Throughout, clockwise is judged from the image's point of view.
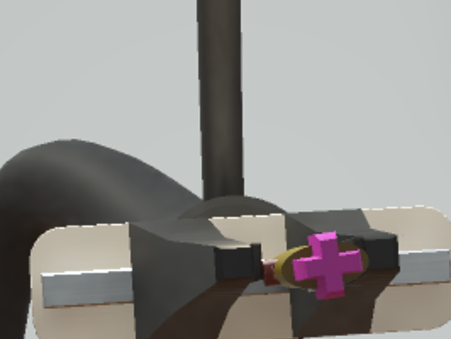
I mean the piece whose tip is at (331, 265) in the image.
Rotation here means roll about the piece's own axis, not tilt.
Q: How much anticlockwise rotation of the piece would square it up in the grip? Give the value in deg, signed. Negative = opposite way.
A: -5

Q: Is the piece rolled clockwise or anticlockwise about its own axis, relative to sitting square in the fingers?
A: anticlockwise
